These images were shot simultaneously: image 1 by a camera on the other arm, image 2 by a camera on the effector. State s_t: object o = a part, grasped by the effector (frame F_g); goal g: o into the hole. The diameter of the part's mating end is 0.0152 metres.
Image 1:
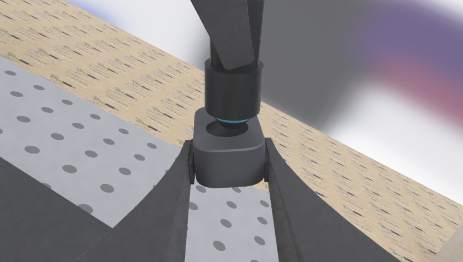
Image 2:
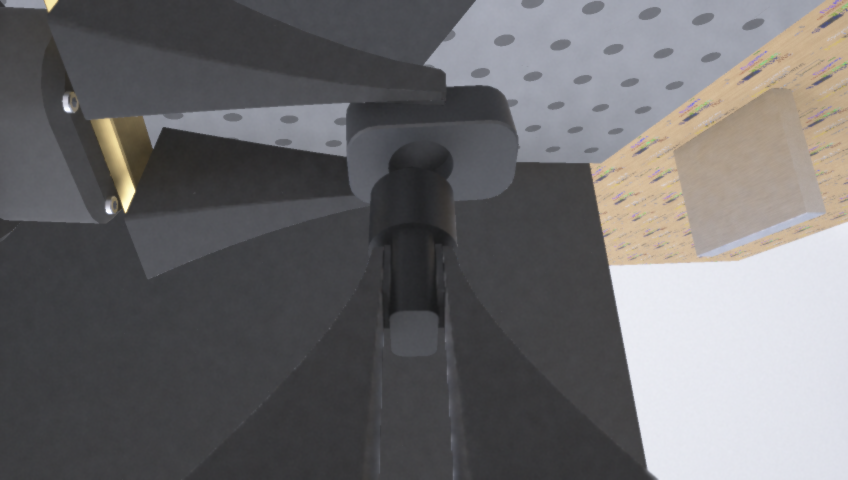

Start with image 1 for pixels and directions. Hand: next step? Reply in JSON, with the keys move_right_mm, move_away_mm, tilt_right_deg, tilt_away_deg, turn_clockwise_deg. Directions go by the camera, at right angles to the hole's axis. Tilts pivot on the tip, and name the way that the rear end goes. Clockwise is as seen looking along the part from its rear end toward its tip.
{"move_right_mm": -1.9, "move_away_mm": 2.5, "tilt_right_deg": -3, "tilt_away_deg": 4, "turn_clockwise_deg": 0}
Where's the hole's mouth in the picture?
(227, 127)
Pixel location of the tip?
(231, 123)
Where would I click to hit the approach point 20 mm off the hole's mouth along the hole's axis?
(225, 79)
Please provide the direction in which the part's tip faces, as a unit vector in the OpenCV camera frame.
[-0.03, 0.87, 0.49]
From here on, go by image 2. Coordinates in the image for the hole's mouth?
(421, 166)
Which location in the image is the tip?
(411, 178)
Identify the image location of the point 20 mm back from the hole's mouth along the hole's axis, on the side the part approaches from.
(428, 220)
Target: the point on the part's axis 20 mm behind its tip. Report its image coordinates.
(412, 237)
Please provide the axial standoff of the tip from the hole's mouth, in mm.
3 mm
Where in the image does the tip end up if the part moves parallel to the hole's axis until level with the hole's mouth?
(411, 172)
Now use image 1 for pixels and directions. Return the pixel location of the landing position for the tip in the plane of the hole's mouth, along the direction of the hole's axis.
(231, 129)
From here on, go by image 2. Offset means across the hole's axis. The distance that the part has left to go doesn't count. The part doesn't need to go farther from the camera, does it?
No, it doesn't.
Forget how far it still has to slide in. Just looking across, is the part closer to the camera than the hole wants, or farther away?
farther away
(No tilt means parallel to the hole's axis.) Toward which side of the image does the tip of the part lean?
Right
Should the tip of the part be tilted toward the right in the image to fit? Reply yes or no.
no
